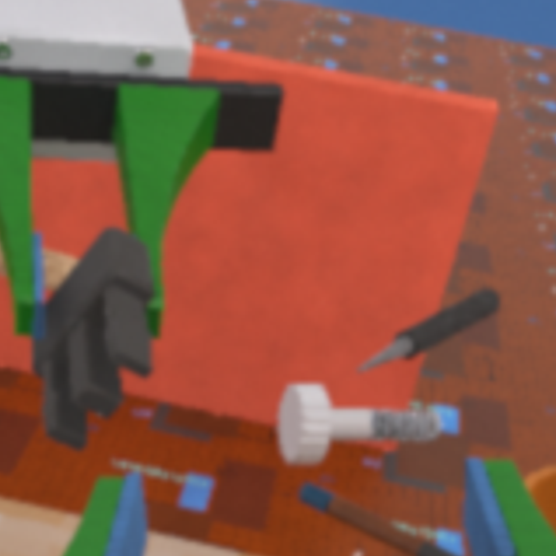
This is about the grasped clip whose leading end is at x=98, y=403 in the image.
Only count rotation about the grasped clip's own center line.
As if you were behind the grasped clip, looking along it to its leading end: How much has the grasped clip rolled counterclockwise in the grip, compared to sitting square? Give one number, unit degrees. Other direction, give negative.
31

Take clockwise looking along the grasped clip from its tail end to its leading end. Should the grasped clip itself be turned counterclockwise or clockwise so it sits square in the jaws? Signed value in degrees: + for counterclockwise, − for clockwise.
-31

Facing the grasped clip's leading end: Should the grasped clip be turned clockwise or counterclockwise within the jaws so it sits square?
counterclockwise

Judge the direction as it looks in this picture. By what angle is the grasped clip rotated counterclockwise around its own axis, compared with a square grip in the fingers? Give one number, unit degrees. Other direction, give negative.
-31
